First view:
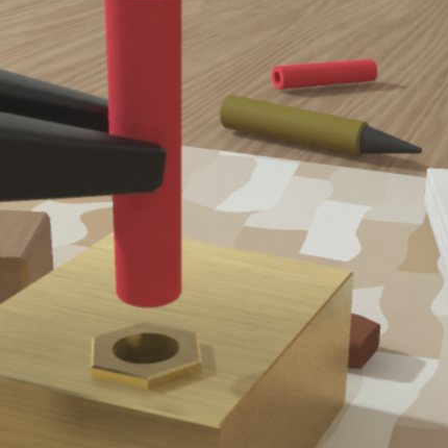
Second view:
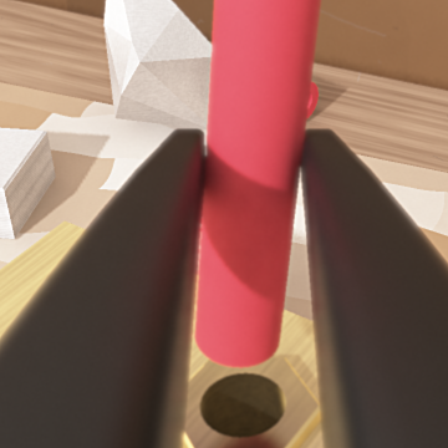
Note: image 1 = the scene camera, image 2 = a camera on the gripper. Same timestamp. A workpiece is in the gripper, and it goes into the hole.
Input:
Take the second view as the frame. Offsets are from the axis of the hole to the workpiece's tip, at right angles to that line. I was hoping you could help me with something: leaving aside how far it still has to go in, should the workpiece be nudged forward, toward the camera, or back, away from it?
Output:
forward

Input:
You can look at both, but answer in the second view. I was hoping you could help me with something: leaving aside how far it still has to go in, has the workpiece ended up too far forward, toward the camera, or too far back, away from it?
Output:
back

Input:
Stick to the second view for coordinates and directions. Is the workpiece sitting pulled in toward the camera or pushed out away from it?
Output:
Pushed out away from the camera, 1 mm.

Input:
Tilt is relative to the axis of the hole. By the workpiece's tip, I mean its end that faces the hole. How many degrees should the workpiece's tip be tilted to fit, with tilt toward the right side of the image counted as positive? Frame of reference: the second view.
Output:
7.3°
